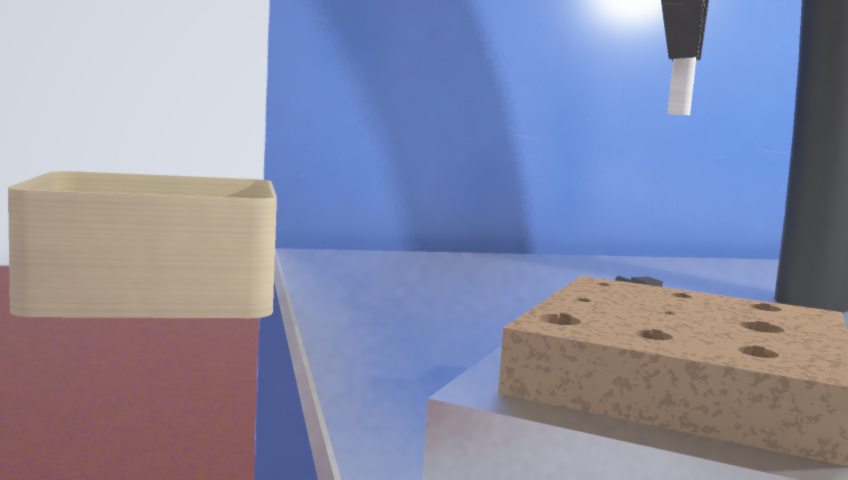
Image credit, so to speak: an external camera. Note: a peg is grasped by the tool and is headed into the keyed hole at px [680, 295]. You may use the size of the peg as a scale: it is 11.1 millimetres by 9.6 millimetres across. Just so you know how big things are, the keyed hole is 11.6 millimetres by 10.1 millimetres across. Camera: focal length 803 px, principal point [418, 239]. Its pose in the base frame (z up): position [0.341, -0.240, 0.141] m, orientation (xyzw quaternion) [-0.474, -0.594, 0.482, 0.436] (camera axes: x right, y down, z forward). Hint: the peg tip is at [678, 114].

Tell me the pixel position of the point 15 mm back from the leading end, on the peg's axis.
[682, 80]
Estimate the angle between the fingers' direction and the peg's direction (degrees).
6
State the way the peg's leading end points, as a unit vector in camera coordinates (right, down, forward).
[-0.06, 0.99, 0.16]
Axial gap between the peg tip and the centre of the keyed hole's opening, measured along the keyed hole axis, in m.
0.0845 m
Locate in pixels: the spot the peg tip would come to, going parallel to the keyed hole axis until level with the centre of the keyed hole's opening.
[658, 298]
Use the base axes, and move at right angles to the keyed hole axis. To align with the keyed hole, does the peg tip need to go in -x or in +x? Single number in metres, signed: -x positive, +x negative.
0.0120
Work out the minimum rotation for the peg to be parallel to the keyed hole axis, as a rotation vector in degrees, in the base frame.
[0, 0, 0]
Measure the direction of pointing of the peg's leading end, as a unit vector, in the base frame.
[0.00, 0.00, -1.00]
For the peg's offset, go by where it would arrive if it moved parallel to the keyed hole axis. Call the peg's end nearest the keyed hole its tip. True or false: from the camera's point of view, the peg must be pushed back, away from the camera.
True
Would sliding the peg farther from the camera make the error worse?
No
